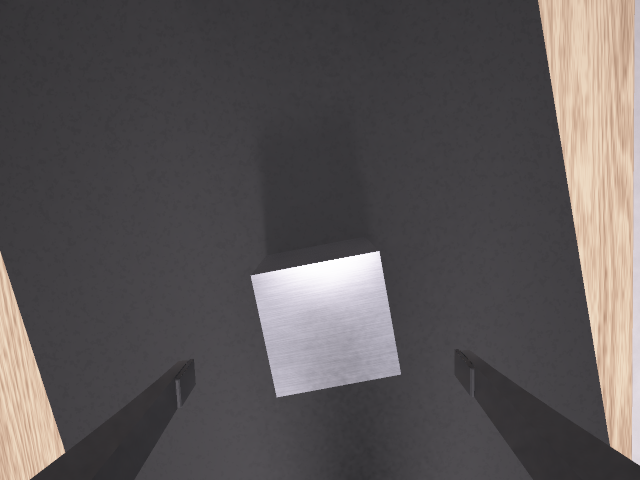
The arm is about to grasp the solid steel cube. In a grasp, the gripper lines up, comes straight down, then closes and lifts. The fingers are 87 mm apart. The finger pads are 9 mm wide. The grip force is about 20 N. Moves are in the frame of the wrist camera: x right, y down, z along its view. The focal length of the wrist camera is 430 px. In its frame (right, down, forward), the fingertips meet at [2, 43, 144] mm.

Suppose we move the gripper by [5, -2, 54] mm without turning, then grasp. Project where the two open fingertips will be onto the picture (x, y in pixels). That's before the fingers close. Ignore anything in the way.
[238, 330] and [427, 323]

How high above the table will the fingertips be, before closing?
65 mm

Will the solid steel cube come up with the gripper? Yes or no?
No
